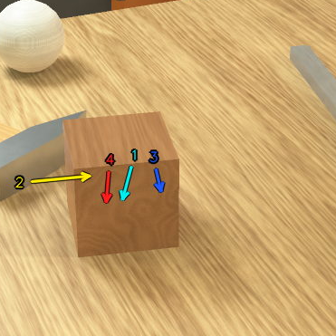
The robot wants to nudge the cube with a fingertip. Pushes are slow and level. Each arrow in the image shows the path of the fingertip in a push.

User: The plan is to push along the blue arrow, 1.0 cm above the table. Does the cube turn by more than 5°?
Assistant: Yes

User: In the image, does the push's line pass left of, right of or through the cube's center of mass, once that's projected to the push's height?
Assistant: Right of it

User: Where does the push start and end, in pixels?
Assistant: From (156, 169) to (160, 190)
